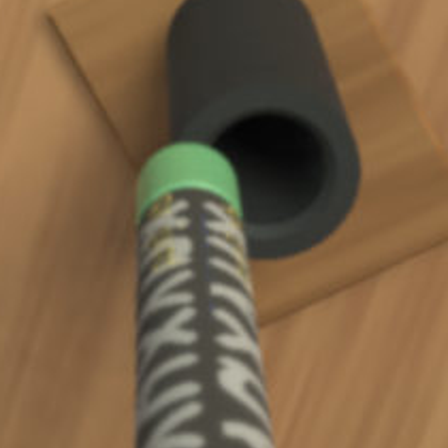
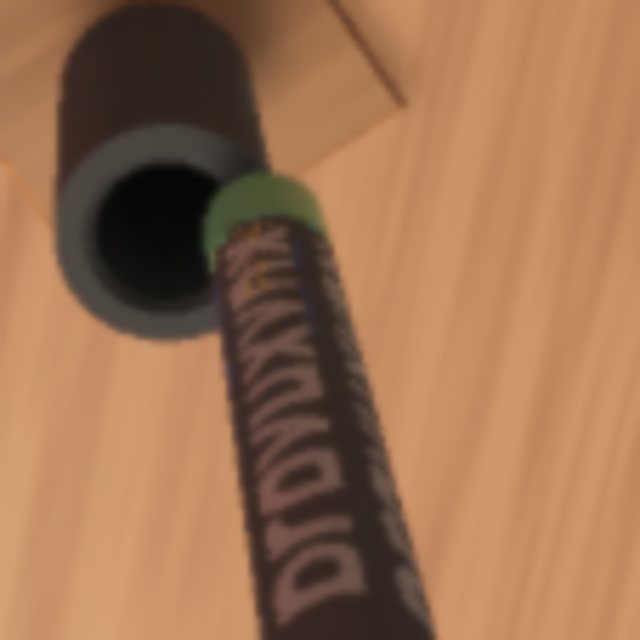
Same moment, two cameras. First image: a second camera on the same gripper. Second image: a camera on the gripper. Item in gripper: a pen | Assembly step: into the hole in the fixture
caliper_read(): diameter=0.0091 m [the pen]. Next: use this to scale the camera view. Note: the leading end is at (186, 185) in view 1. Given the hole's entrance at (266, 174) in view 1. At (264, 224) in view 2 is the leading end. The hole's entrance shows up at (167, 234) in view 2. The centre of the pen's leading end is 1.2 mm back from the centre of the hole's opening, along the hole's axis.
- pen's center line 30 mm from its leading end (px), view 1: (198, 369)
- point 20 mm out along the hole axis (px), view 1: (287, 283)
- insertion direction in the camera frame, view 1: [-0.02, -0.24, 0.97]
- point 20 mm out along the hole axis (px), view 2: (177, 343)
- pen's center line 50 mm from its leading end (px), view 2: (330, 556)
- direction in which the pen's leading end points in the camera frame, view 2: [-0.02, -0.20, 0.98]
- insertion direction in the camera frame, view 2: [-0.02, -0.20, 0.98]
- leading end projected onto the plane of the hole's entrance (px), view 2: (263, 218)
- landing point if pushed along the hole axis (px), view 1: (186, 179)
